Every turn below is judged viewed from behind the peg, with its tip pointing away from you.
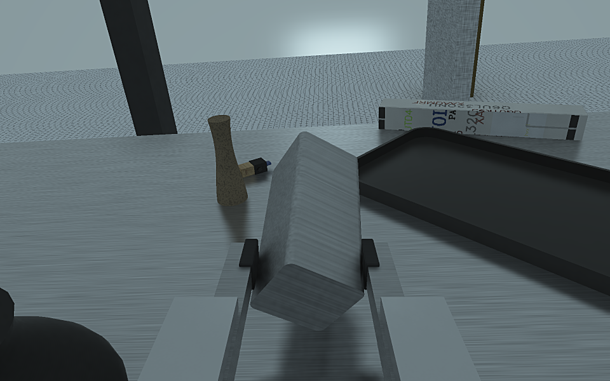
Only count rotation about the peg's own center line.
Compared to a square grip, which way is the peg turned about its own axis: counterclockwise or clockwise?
clockwise
